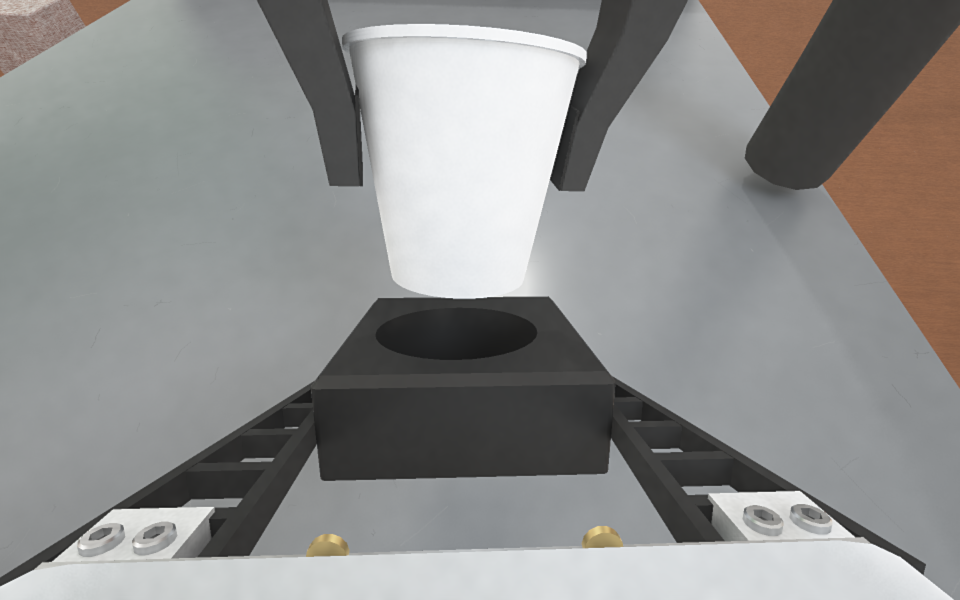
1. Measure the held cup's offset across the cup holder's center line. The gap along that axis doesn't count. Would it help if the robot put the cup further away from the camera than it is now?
Yes
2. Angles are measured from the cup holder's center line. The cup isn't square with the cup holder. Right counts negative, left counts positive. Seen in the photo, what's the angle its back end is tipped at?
-3°
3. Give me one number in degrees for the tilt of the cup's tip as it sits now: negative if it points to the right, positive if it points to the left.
+3°
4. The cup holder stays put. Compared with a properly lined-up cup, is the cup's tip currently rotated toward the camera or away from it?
The tip is rotated 7° away from the camera.
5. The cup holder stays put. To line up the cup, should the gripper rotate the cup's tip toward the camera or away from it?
Rotate the tip 7° toward the camera.
